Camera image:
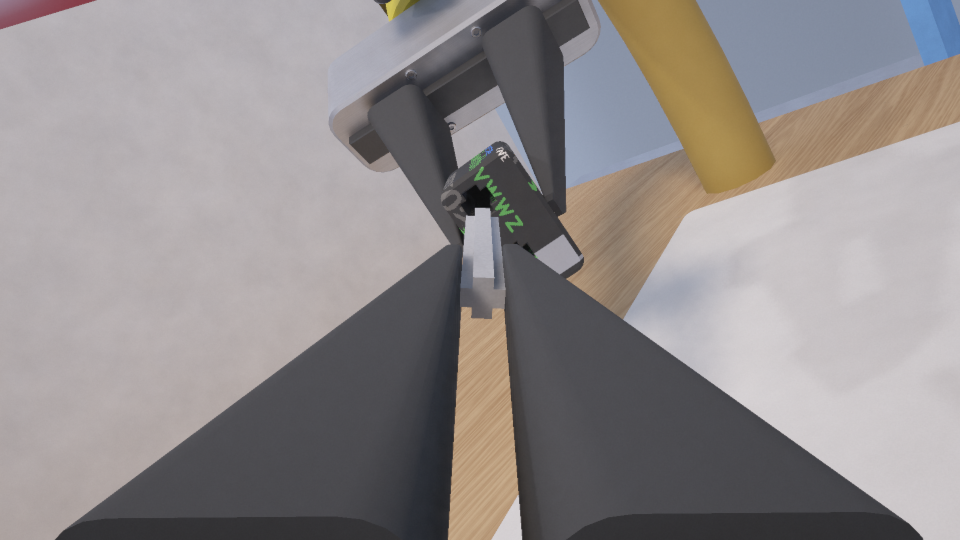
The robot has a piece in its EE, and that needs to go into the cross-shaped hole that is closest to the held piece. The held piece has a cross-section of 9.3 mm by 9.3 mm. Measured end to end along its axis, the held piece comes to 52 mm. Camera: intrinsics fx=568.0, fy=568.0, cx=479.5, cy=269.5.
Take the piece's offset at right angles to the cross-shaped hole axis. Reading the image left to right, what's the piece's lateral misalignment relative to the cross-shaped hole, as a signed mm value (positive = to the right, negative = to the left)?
+1 mm
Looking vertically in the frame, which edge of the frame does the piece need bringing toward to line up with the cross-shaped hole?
The top edge
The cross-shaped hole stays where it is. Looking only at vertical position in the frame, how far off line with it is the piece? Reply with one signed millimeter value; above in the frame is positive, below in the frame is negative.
-2 mm
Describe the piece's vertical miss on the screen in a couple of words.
Too far down
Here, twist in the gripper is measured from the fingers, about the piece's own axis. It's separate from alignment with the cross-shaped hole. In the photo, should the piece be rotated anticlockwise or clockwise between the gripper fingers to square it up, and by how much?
It should be rotated 3° anticlockwise between the fingers.
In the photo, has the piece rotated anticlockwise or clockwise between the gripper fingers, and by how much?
It has rotated 3° clockwise between the fingers.
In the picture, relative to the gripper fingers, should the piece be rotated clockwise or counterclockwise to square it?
It should be rotated counterclockwise.
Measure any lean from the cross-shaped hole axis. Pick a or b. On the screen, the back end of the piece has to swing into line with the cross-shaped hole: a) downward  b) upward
b
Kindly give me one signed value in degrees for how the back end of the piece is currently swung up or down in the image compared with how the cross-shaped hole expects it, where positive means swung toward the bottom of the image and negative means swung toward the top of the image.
+5°
